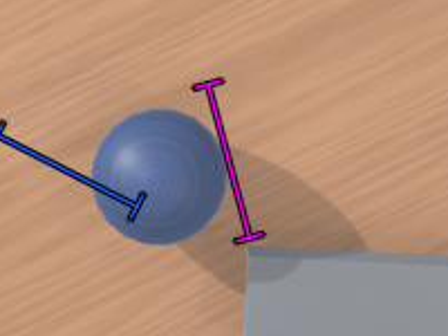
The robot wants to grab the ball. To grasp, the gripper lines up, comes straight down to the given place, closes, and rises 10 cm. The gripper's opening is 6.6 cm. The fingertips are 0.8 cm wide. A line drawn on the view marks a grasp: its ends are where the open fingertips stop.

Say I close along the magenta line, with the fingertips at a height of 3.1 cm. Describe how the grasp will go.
A finger catches its edge, and pushes it aside.
